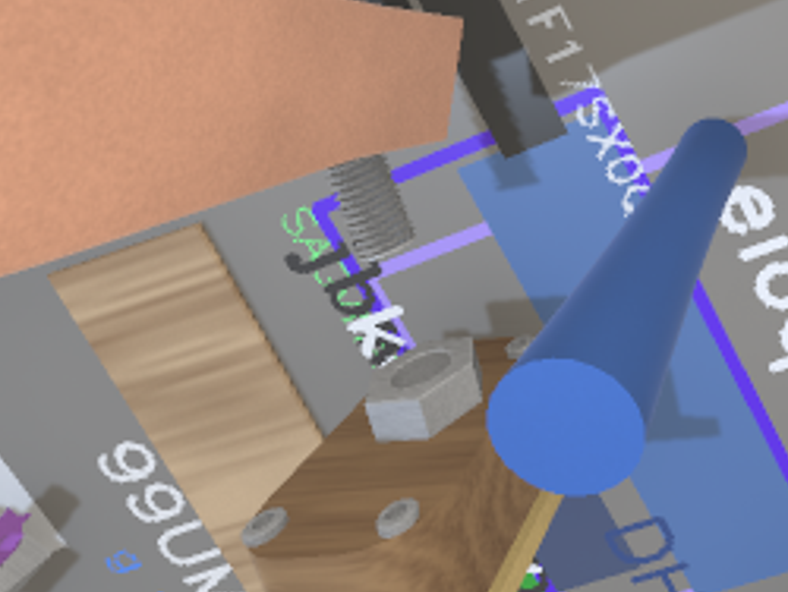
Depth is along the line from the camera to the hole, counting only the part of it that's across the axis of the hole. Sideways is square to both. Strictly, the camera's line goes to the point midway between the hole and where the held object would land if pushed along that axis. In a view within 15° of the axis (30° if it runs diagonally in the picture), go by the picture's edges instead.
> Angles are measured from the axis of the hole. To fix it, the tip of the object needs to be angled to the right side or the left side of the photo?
It needs to be angled to the left side.
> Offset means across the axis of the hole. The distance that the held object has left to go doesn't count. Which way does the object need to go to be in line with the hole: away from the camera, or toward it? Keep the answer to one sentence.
It needs to go away from the camera.
